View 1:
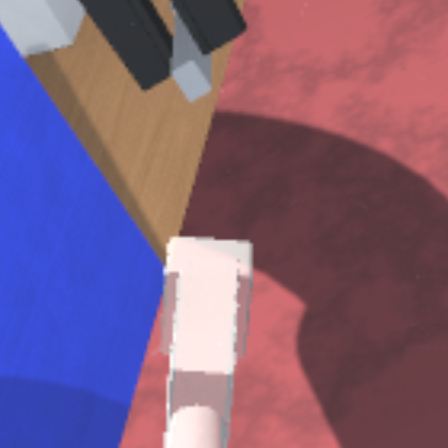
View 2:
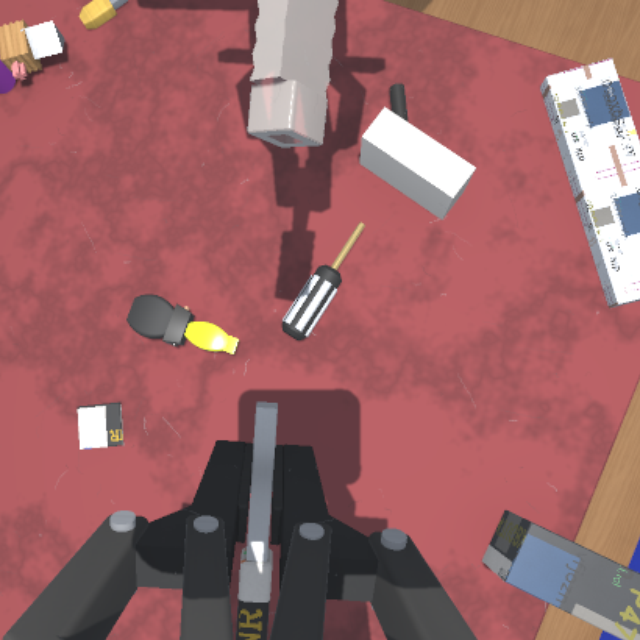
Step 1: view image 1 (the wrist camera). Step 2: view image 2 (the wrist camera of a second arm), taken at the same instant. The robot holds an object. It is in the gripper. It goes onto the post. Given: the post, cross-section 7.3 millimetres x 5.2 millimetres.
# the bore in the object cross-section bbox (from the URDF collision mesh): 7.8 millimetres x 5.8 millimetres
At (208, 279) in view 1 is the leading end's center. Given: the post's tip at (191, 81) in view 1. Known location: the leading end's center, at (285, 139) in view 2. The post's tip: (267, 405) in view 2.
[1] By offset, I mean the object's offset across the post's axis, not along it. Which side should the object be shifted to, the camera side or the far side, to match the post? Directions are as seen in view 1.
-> The camera side, 6 mm.

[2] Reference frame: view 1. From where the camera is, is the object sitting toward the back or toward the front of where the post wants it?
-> back

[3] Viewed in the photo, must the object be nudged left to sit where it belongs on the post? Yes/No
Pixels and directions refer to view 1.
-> Yes

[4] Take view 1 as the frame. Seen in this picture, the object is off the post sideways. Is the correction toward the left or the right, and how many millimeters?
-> Toward the left, 4 mm

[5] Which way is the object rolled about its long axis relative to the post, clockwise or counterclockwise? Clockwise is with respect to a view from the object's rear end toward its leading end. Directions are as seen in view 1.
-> Clockwise

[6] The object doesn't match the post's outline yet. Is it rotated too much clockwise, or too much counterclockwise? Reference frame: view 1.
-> It's rotated too much clockwise.

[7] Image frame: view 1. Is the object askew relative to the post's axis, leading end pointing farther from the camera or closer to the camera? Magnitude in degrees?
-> Closer, 1°

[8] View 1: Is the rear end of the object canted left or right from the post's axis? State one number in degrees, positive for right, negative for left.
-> -2

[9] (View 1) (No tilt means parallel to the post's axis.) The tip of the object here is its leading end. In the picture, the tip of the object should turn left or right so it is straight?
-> left
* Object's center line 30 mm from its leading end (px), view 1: (199, 399)
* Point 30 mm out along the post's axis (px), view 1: (188, 149)
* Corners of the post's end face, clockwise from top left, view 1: (169, 72), (192, 59), (212, 89), (190, 102)
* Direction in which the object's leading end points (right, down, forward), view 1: [0.02, -0.56, 0.83]
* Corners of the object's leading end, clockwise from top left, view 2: (245, 132), (289, 129), (324, 145), (281, 147)
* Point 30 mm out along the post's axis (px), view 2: (275, 280)
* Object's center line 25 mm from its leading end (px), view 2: (296, 27)
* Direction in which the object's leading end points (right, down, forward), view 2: [-0.10, 0.98, 0.15]
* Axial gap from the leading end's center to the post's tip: 63 mm
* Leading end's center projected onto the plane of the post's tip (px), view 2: (267, 400)
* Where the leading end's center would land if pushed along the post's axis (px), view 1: (209, 109)
